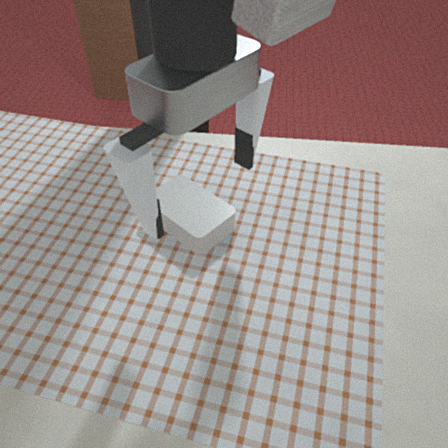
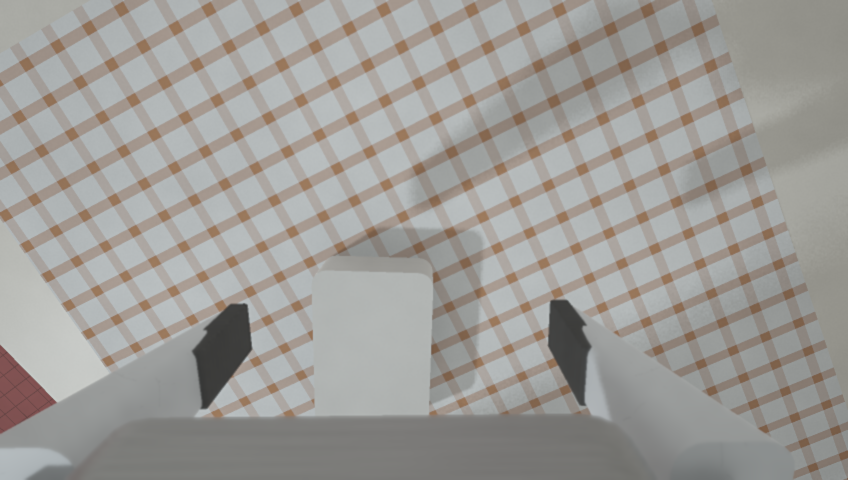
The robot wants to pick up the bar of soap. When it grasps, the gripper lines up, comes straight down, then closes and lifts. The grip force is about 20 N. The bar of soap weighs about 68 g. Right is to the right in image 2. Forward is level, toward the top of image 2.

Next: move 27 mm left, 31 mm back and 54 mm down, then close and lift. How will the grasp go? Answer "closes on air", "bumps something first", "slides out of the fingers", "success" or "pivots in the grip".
success

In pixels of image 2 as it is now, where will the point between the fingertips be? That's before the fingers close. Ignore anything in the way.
[346, 340]

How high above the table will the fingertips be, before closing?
8 mm

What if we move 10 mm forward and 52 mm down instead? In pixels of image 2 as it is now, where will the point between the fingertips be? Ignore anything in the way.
[405, 254]

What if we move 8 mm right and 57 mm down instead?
[424, 273]

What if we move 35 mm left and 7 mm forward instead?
[291, 305]

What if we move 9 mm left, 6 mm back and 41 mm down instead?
[384, 297]

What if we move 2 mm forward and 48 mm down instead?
[405, 275]

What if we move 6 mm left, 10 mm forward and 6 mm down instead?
[383, 291]

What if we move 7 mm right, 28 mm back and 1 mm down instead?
[420, 400]

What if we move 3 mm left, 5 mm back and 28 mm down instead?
[396, 308]
